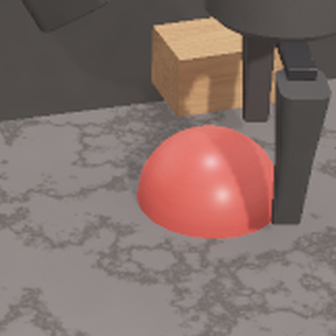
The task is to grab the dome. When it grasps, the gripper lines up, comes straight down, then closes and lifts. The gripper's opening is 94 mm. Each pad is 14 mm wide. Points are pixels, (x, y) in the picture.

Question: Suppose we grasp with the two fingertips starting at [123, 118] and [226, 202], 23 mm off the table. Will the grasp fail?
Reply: Yes.
